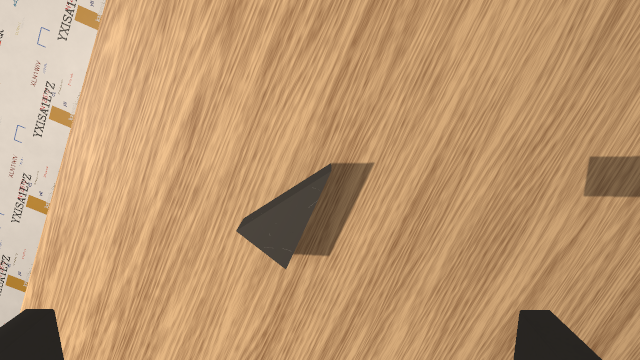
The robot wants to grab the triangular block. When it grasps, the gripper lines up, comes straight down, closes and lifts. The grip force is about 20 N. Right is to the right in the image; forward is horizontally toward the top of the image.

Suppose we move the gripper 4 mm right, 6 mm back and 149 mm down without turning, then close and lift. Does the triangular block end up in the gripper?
No.

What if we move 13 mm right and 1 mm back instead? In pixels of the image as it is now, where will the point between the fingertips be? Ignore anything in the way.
(340, 355)

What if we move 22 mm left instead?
(188, 350)

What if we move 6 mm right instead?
(313, 352)

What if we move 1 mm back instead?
(285, 355)

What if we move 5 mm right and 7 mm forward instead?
(305, 324)

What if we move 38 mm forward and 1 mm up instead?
(280, 193)
